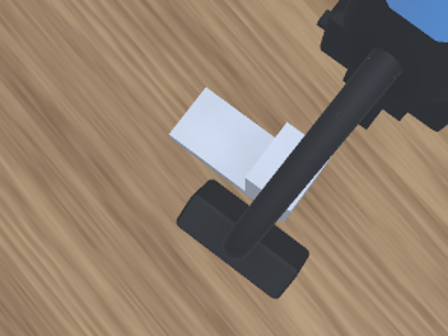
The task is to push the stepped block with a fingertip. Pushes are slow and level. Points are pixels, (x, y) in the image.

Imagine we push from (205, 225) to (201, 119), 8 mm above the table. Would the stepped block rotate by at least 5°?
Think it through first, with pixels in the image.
In the image, it goes mostly up.
The center of mass is at (266, 165). Projected to the push's height, it's at (265, 170).
The push's line passes left of the center of mass.
Pushing up, left of the center of mass, turns it clockwise.
Answer: Yes
